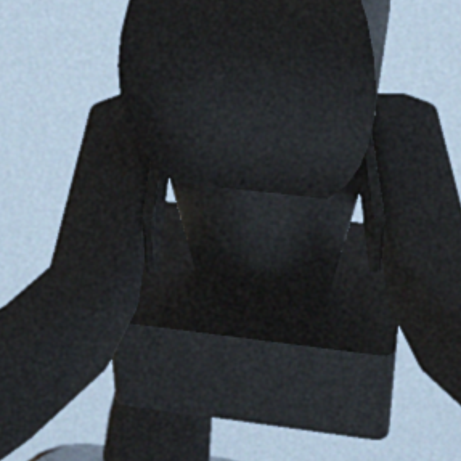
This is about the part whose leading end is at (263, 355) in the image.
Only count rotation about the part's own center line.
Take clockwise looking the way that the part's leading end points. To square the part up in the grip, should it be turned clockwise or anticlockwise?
anticlockwise
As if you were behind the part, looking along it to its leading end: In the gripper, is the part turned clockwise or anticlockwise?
clockwise
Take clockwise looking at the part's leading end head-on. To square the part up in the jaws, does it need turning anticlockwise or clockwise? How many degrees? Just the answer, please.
clockwise, 10°
